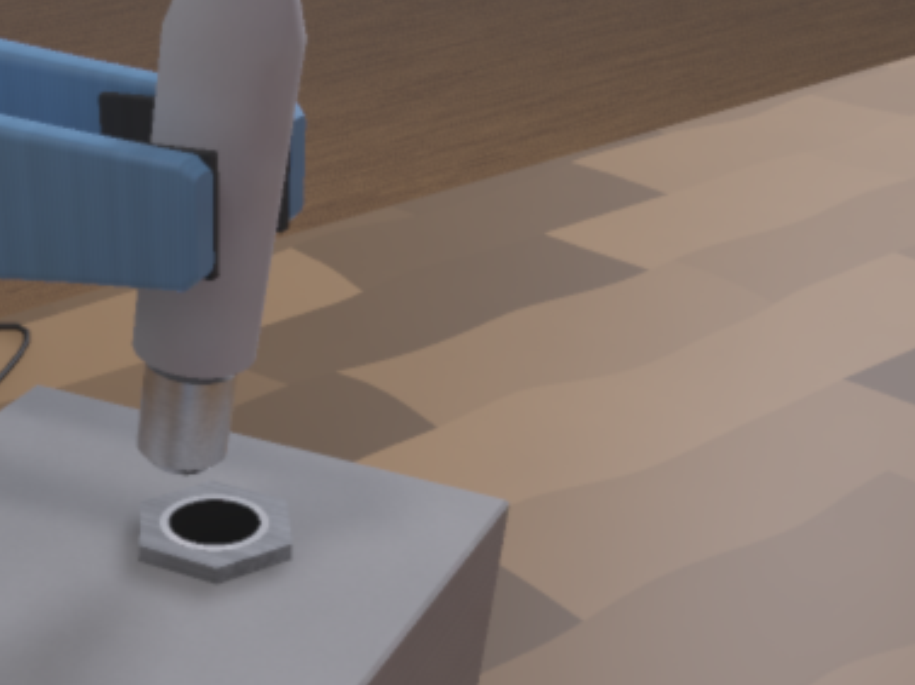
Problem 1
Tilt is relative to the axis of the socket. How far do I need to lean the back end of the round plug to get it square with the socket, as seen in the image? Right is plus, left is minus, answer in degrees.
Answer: -6°

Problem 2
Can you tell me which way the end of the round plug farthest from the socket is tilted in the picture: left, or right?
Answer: Right

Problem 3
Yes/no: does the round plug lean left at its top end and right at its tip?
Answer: no

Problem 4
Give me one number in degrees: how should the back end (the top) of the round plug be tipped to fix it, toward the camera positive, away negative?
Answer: -2°

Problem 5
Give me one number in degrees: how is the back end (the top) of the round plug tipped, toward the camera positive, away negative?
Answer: +2°

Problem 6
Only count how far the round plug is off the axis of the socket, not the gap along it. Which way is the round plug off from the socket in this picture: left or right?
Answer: left

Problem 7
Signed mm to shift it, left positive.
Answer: -4.3 mm

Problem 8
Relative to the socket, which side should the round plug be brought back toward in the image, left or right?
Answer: Right
